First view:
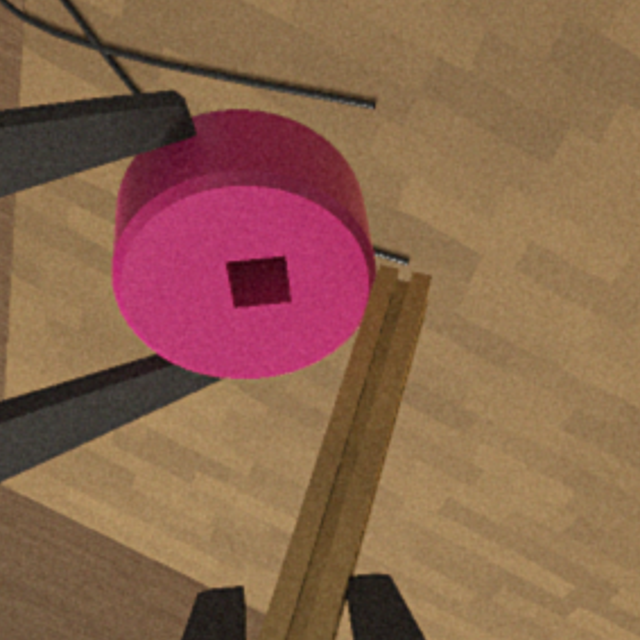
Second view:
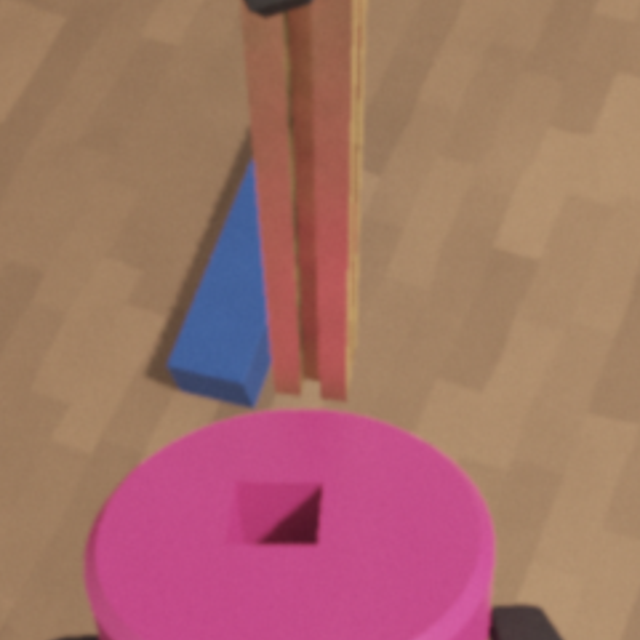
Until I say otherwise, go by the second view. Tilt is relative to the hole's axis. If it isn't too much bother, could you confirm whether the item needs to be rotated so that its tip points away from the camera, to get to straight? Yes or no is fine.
No

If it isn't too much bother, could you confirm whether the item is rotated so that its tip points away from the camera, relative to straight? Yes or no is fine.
Yes

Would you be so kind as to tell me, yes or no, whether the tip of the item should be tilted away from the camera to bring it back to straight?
No

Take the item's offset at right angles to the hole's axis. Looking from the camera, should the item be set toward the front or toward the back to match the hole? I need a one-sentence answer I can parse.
It should be set toward the front.

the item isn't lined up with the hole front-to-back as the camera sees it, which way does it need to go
forward, toward the camera

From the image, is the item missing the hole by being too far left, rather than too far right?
No

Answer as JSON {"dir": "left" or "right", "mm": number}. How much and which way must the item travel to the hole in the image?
{"dir": "left", "mm": 6.8}

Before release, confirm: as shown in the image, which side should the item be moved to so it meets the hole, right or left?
Left

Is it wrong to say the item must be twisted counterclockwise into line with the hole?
No

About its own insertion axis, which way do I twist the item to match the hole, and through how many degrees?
Counterclockwise, through 5.6 degrees.
